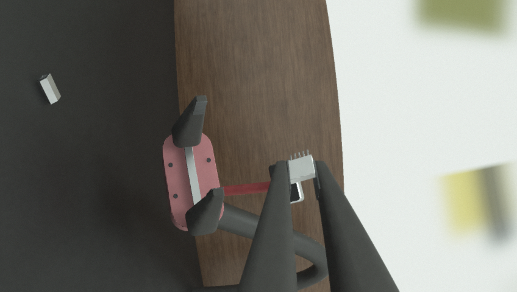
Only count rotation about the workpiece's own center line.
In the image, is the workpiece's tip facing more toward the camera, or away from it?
Away
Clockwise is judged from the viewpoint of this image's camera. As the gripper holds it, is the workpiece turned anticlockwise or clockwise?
Anticlockwise
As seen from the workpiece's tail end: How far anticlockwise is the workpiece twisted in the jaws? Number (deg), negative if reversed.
+23
